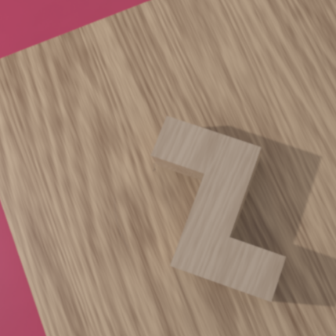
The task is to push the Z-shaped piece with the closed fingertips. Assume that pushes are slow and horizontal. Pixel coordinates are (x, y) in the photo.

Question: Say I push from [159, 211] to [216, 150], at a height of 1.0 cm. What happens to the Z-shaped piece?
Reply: It slides, and turns clockwise by about 20° (seen from above).
